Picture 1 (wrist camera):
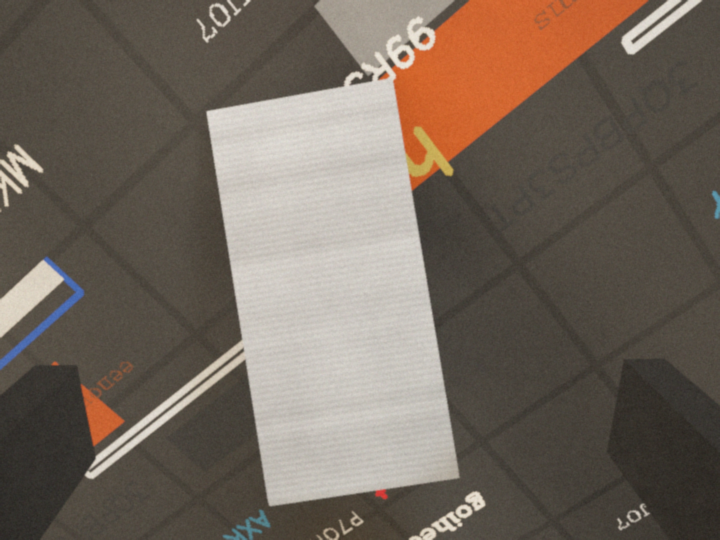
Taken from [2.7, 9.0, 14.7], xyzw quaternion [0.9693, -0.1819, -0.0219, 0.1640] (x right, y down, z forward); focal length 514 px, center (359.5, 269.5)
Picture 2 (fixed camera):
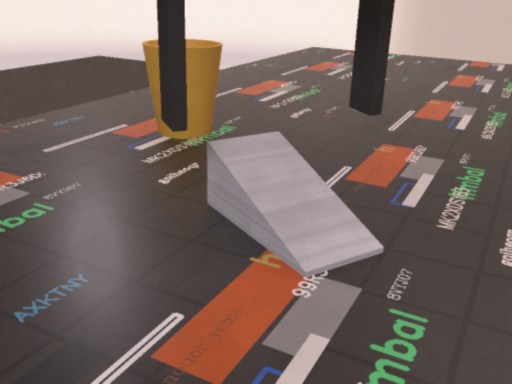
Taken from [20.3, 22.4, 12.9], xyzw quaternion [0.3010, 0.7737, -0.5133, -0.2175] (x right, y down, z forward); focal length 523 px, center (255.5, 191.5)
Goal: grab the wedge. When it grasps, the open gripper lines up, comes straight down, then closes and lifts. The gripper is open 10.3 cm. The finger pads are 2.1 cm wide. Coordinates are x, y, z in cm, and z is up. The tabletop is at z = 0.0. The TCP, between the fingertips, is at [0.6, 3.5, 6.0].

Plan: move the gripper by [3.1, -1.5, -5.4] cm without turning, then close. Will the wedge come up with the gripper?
No

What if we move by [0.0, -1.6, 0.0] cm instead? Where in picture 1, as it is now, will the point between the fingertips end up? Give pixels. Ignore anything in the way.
[381, 470]

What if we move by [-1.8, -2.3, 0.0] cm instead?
[313, 519]

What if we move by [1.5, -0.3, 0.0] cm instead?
[428, 396]

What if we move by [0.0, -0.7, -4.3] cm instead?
[361, 339]

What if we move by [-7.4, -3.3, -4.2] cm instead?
[168, 490]

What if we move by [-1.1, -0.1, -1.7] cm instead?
[311, 383]

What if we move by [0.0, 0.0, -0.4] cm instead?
[352, 394]

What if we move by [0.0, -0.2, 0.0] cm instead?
[357, 417]
